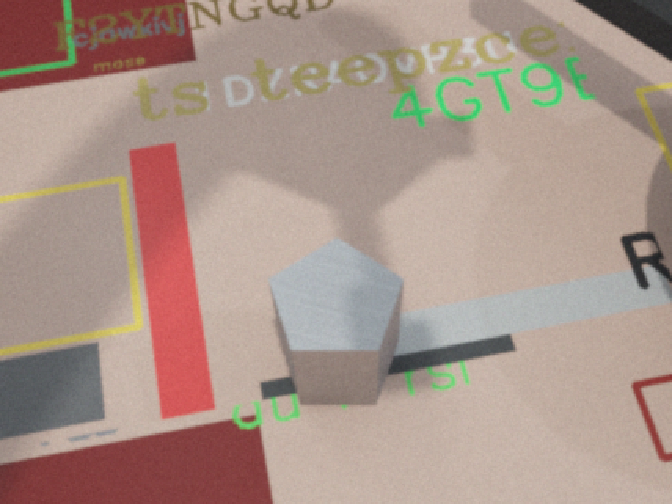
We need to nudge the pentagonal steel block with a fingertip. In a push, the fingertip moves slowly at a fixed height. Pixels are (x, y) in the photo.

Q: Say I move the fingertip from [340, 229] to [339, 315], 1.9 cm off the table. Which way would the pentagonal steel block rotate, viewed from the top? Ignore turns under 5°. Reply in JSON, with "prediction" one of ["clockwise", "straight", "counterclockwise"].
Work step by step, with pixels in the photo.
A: In the photo, it goes mostly down.
The center of mass is at [337, 330]. Projected to the push's height, it's at [337, 335].
The push's line passes through the center of mass.
Pushing down, through the center of mass, slides it with almost no turn.
Answer: {"prediction": "straight"}
